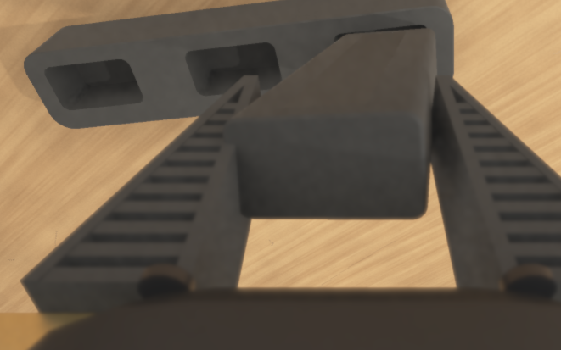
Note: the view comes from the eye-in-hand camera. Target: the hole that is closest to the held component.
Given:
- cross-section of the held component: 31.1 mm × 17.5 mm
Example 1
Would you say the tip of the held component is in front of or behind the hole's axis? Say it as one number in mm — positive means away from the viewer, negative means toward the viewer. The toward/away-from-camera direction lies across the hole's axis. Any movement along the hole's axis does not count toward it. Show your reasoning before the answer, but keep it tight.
Tip at [388, 57], hole at [382, 53]
Gap along the axis ≈ 5.3 mm
Pushed straight in, it lands at [387, 50]
Its miss has a component of 2.8 px toward the viewer
Scale that way ≈ 2.65 px/mm
Offset = 2.8 / 2.65 = 1.1 mm
Answer: -1.1
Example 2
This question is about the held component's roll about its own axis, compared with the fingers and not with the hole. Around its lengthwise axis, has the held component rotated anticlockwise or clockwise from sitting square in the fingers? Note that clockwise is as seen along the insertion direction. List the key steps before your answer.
Across its tip, its midline runs from [344, 60] to [434, 54]
Square in the fingers, that would run from [344, 56] to [434, 59]
So it's rolled about 6° anticlockwise
Answer: anticlockwise
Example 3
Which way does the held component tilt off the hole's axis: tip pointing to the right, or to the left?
right
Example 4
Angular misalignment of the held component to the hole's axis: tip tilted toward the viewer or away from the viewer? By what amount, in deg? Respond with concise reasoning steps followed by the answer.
Tip at [388, 57]
50 mm back along its center line: [366, 96]
If it were straight, that would be at [399, 149]
The difference has a component of 50.2 px toward the viewer
At about 3.38 px/mm, that's 50.2 / 3.38 = 14.9 mm
Its rear end leans asin(14.9 / 50) = 17° that way, so its tip points away from the viewer
Answer: away, 17°
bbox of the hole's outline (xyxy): [332, 23, 429, 81]
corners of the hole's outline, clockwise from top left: [332, 34], [427, 23], [429, 72], [339, 81]
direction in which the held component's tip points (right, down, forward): [0.19, -0.32, 0.93]
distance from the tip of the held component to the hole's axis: 2.3 mm
